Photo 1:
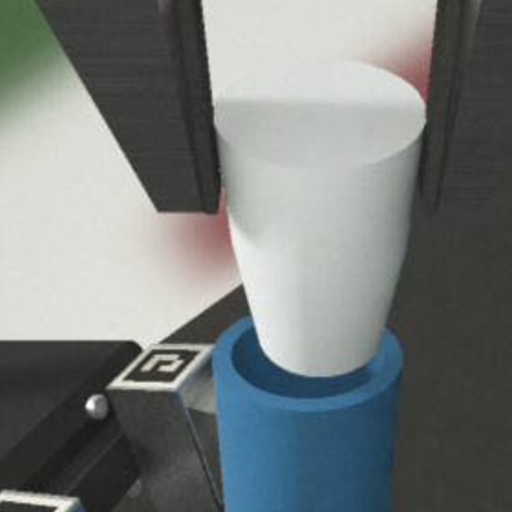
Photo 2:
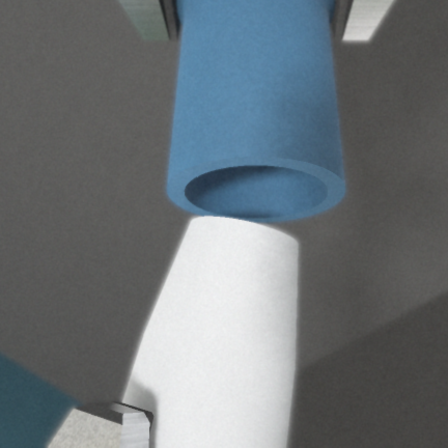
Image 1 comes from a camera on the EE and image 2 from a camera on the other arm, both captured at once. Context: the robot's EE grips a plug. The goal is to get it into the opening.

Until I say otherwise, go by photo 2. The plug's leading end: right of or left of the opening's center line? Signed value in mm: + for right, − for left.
-2
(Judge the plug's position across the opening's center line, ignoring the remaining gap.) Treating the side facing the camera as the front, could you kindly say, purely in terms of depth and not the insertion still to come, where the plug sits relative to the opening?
Behind it
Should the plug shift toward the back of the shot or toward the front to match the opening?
Toward the front
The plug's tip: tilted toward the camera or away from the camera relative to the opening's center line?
toward
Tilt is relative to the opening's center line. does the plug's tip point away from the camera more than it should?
no
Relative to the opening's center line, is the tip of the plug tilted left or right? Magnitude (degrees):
11.3° right
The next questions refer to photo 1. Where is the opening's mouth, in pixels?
(307, 352)
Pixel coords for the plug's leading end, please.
(320, 331)
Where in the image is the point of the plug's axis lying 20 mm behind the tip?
(320, 207)
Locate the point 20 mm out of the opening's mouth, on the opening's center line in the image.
(307, 220)
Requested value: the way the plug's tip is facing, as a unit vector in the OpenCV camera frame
[-0.01, 0.65, 0.76]
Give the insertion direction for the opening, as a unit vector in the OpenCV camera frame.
[-0.02, 0.79, 0.61]
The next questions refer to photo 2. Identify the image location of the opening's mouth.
(256, 195)
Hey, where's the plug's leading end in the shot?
(244, 234)
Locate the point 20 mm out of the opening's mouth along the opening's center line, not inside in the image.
(256, 339)
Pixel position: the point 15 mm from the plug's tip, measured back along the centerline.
(221, 341)
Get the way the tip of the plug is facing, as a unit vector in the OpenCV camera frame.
[0.20, -0.89, 0.41]
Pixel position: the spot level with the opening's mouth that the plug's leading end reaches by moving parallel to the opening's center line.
(244, 201)
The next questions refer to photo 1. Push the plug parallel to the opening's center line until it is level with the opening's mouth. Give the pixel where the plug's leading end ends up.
(320, 363)
